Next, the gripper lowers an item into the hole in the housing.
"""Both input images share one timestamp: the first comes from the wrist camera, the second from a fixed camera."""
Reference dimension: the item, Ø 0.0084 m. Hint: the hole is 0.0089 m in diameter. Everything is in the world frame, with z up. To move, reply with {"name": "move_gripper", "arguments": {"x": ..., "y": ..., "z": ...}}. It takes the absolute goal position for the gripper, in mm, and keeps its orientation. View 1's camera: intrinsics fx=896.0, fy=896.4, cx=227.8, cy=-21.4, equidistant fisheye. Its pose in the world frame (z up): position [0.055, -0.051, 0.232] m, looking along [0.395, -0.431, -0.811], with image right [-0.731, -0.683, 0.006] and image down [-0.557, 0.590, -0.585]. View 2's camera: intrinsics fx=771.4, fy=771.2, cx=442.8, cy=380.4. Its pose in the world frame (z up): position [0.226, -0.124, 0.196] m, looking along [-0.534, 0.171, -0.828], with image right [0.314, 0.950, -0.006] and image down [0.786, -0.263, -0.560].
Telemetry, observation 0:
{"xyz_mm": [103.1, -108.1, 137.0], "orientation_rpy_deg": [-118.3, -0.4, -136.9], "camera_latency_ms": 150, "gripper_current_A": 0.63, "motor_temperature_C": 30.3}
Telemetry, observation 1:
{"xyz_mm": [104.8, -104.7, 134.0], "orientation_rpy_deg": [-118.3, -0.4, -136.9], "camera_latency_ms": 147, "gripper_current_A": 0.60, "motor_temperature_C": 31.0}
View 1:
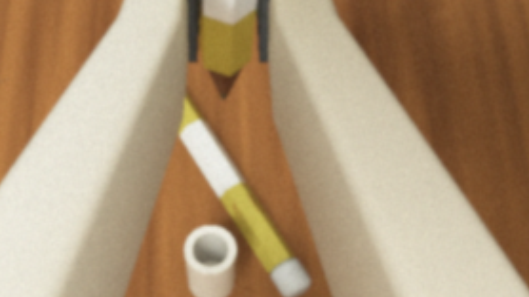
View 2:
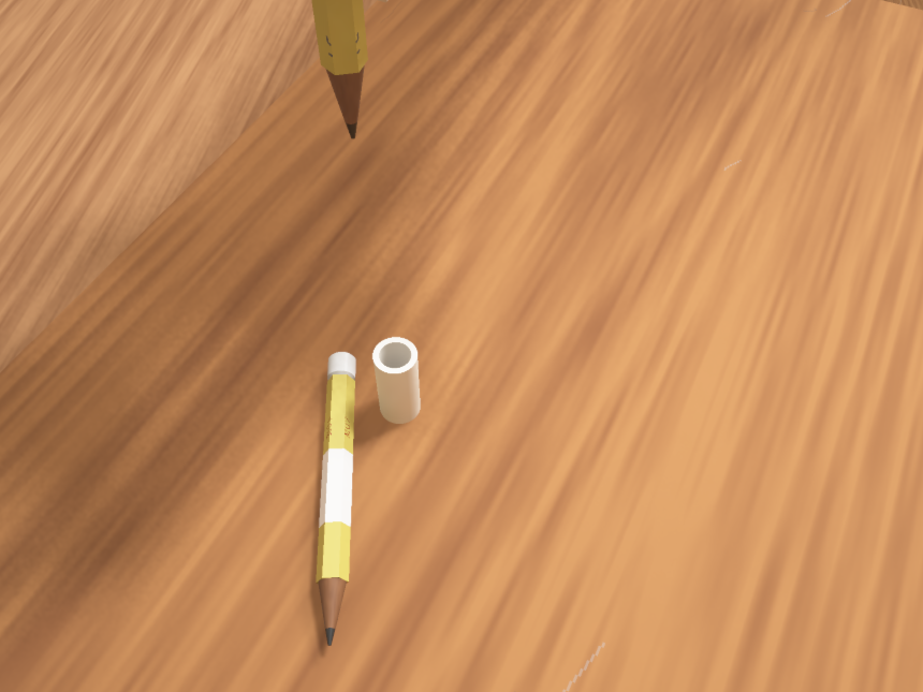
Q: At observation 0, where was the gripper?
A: [103.1, -108.1, 137.0]
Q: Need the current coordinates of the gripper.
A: [104.8, -104.7, 134.0]
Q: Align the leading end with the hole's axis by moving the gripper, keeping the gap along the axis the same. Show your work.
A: Now at [104.8, -104.7, 134.0]
Move by [0.5, 4.0, 0.0]
x: 104.8 + 0.5 = 105.3
y: -104.7 + 4.0 = -100.7
z: 134.0 + 0.0 = 134.0
Answer: {"name": "move_gripper", "arguments": {"x": 105.3, "y": -100.7, "z": 134.0}}
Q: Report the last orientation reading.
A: [-118.3, -0.4, -136.9]
